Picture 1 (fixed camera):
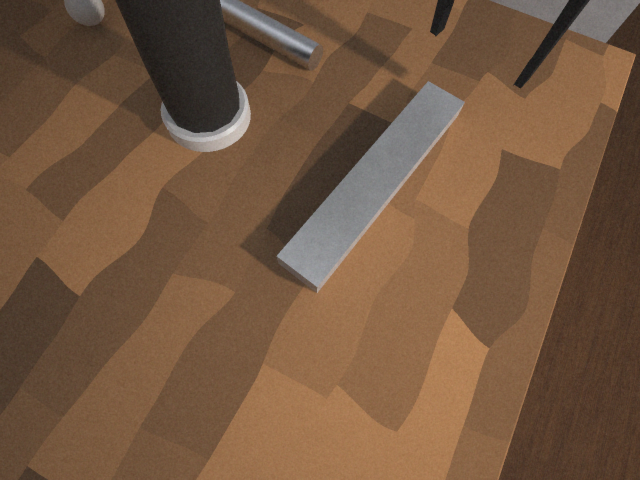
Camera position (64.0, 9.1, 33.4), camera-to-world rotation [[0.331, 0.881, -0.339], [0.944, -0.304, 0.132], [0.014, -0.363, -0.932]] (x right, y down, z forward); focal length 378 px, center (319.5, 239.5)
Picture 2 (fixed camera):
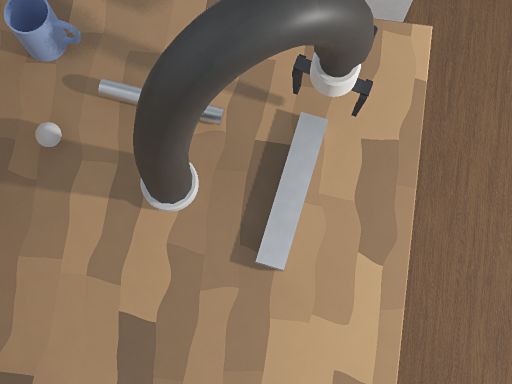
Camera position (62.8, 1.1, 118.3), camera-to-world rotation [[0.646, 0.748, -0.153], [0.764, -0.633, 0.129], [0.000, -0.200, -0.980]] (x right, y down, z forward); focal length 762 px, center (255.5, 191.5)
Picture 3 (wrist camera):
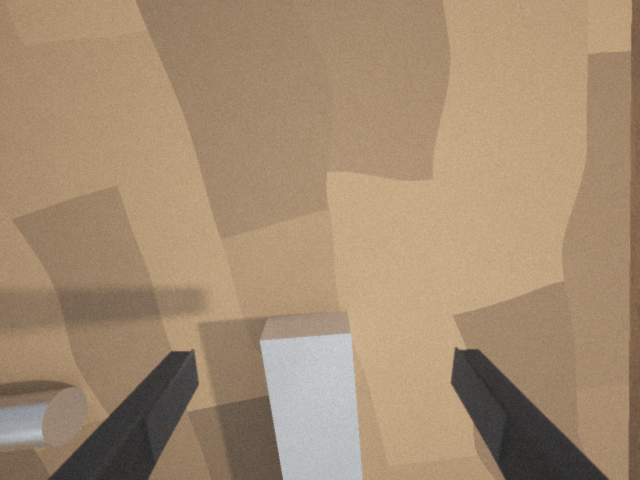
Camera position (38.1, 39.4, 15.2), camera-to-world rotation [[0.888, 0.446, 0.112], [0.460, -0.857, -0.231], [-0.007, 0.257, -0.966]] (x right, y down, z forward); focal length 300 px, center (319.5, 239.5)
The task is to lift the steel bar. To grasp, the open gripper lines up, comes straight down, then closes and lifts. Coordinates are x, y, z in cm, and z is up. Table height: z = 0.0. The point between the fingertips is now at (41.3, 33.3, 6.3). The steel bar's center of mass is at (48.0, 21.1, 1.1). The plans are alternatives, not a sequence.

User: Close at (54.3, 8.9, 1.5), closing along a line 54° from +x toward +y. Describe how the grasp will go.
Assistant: A finger catches its edge, and pushes it aside.

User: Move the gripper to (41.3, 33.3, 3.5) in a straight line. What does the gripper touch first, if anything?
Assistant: Nothing

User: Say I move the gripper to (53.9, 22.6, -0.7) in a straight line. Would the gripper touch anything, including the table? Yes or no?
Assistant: Yes

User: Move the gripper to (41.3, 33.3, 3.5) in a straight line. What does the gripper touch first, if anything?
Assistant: Nothing
